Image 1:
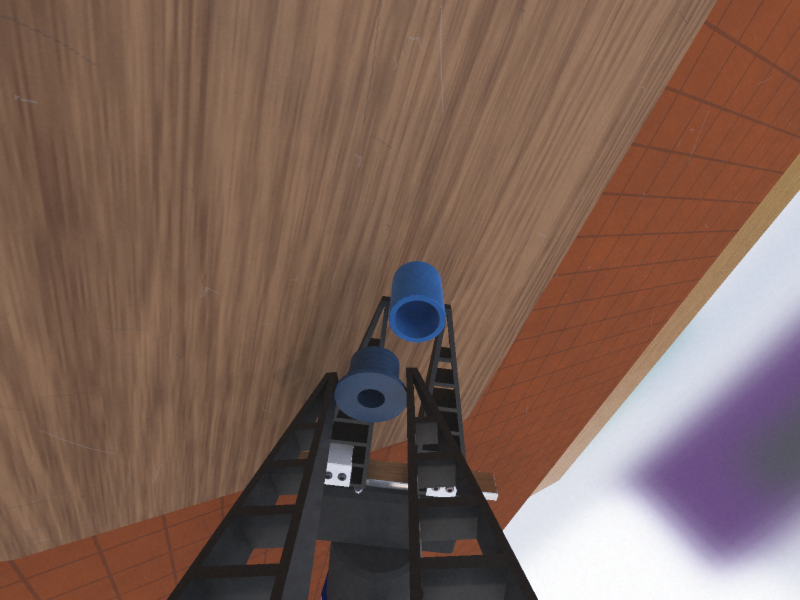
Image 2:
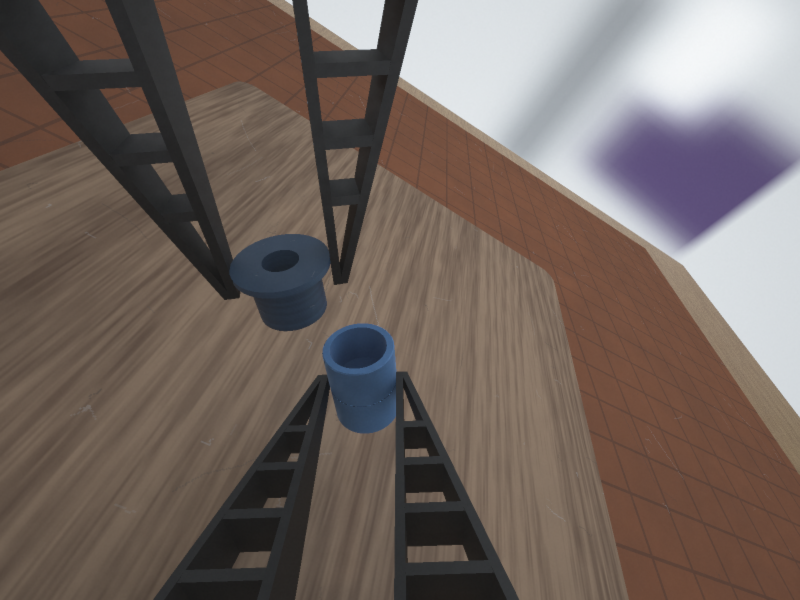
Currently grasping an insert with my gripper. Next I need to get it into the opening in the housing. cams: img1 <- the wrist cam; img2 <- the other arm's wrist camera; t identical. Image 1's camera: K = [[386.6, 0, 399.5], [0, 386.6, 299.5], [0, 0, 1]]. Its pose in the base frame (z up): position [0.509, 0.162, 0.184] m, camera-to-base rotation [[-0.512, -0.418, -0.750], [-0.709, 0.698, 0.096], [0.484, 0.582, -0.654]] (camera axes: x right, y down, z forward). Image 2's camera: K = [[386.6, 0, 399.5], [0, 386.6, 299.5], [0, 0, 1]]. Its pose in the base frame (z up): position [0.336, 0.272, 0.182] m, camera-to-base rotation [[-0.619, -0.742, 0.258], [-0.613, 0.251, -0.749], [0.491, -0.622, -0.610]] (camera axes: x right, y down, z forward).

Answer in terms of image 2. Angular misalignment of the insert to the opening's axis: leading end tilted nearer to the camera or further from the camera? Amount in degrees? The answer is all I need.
3.7° further
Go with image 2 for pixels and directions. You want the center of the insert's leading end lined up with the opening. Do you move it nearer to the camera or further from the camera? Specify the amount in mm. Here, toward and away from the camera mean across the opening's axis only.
2.7 mm further
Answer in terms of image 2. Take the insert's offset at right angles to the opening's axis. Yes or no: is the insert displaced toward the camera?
Yes
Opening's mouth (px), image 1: [417, 319]
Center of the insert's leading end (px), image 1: [374, 364]
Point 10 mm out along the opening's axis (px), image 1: [417, 332]
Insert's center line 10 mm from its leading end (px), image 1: [372, 382]
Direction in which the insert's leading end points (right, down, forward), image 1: [0.03, -0.57, 0.82]
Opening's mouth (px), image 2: [358, 346]
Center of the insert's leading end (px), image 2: [294, 307]
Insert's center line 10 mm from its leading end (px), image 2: [286, 282]
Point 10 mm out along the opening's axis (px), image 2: [354, 326]
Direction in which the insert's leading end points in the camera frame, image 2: [0.03, 0.74, 0.67]
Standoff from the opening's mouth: 25.7 mm
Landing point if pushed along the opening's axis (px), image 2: [310, 363]
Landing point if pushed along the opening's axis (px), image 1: [379, 328]
